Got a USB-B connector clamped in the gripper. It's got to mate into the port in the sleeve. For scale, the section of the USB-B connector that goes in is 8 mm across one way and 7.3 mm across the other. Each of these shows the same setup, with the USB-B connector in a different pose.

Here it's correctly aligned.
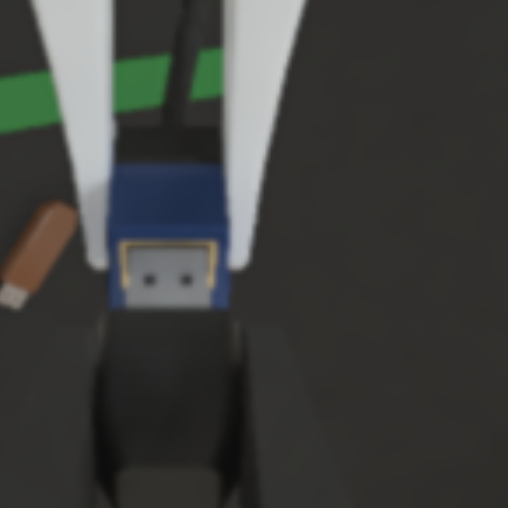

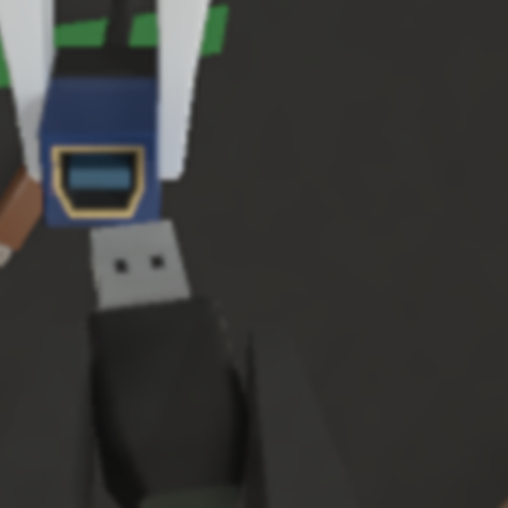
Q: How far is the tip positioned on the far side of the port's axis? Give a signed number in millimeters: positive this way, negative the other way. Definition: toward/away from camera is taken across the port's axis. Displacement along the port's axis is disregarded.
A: 1.7

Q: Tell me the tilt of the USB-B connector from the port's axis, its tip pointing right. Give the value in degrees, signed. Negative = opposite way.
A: -11

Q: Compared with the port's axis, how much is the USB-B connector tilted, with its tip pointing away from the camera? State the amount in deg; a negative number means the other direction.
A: -9

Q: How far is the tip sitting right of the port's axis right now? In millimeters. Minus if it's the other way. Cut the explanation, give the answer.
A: 3.8

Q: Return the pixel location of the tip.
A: [130, 249]

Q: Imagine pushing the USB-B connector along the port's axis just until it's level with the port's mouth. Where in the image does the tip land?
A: [133, 198]

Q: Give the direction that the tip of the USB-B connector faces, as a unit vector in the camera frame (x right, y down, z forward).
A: [-0.18, -0.74, 0.65]
